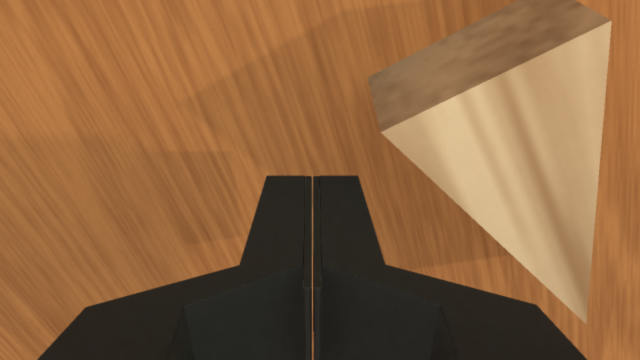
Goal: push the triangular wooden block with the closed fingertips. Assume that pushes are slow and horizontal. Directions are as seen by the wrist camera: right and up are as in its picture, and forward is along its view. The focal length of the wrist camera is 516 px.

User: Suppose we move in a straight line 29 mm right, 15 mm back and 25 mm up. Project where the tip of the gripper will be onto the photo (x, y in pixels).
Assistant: (505, 62)

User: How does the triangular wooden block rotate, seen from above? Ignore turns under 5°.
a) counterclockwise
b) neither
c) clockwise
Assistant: c
